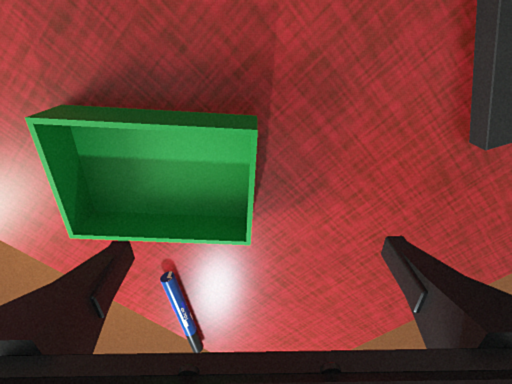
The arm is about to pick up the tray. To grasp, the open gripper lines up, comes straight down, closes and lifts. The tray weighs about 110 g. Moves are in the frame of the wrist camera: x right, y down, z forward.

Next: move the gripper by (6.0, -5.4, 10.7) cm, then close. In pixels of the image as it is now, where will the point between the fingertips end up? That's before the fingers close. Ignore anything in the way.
(328, 156)

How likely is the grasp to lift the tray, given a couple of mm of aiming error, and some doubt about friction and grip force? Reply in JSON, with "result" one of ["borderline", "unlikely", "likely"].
{"result": "unlikely"}

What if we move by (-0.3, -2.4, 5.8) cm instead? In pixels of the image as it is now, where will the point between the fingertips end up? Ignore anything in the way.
(252, 192)

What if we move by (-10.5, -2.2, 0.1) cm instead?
(19, 196)

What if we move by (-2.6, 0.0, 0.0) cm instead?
(197, 247)

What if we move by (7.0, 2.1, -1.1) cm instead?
(434, 307)
